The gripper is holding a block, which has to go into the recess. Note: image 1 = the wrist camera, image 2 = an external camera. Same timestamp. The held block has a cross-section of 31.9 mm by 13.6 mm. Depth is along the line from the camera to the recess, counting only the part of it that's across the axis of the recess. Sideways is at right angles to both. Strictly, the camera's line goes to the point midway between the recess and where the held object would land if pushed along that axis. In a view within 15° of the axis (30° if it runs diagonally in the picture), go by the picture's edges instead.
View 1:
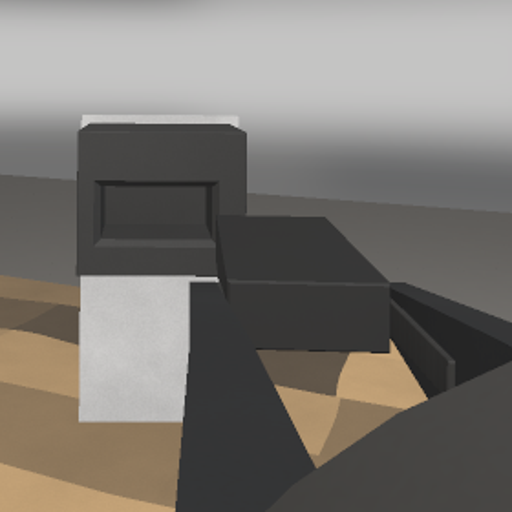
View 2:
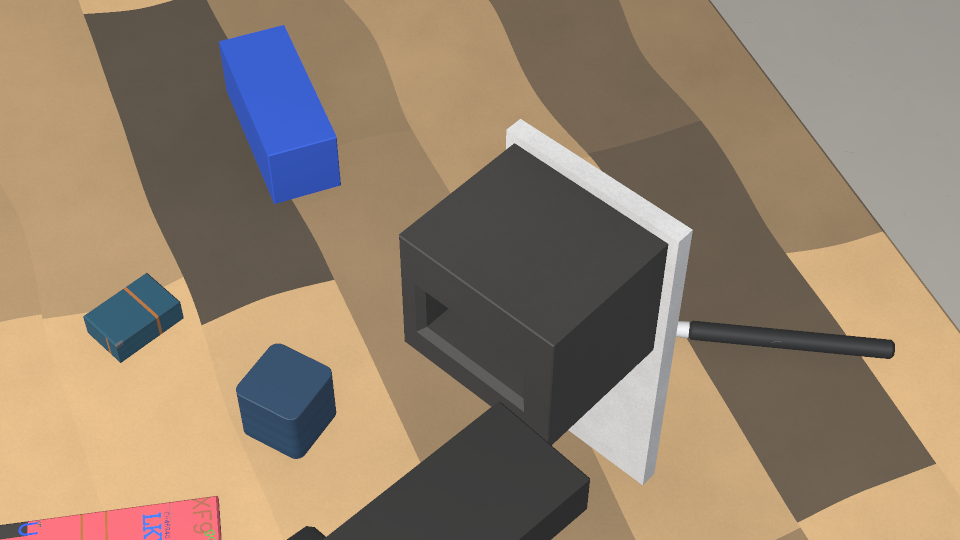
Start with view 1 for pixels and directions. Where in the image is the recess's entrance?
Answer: (156,214)
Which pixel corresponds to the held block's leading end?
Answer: (270,238)
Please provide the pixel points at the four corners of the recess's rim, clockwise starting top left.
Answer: (100,187), (213,187), (212,241), (99,240)
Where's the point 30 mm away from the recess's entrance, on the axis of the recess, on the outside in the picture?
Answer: (157,235)
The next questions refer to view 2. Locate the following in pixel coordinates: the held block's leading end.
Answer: (543,453)
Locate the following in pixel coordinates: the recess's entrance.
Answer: (469,347)
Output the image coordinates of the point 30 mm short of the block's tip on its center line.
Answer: (456,525)
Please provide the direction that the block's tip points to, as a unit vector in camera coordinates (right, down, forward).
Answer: [0.72, -0.53, 0.44]
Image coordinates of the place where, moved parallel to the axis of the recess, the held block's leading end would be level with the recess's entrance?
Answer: (566,432)
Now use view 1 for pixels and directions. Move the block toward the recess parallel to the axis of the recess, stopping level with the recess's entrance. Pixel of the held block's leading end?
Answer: (265,232)
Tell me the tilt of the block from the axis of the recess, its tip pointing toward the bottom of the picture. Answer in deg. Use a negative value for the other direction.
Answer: 0.1
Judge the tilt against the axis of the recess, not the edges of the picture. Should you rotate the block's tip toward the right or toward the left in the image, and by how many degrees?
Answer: Toward the left, 3.7°
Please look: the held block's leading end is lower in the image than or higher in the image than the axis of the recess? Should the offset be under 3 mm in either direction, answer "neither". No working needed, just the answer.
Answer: Lower
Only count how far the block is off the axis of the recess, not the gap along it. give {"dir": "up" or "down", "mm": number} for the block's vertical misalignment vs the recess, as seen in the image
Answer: {"dir": "down", "mm": 5.7}
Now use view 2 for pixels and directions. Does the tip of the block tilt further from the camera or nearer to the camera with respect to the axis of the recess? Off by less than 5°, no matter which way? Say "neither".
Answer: neither
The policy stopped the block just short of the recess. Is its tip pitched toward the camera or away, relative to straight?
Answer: Its tip is pitched toward the camera.
